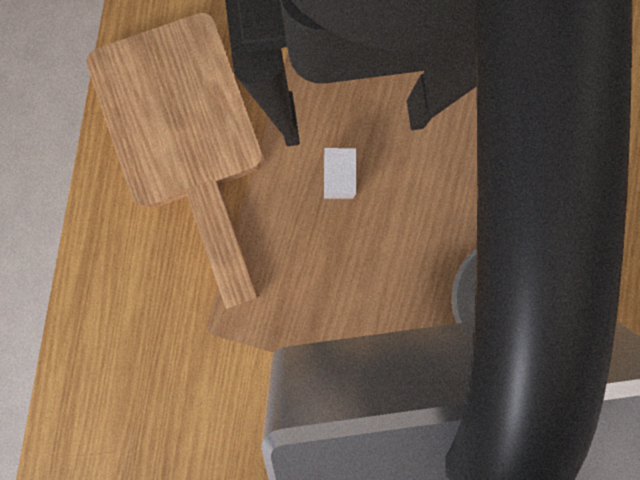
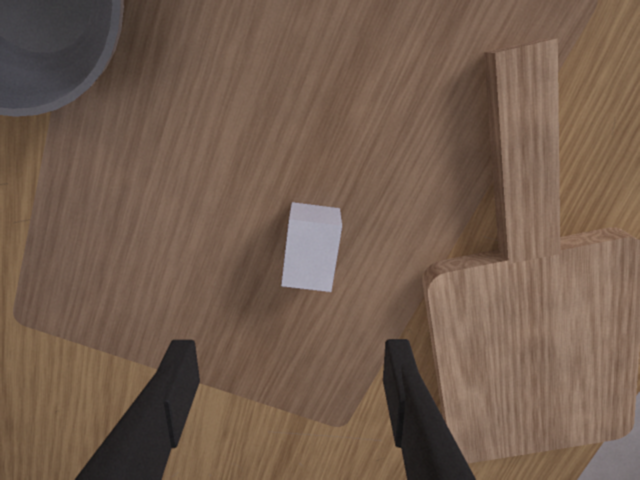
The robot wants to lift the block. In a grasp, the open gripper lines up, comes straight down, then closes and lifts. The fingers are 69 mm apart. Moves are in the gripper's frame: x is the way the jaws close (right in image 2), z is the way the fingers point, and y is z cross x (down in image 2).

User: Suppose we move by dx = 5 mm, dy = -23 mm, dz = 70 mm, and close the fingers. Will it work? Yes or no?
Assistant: Yes

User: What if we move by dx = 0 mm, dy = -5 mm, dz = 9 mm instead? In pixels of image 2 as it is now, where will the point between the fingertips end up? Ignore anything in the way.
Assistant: (291, 336)

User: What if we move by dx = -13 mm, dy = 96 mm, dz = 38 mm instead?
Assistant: (275, 462)

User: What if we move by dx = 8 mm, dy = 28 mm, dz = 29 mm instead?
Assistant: (314, 370)

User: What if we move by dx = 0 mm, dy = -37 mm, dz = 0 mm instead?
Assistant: (288, 271)
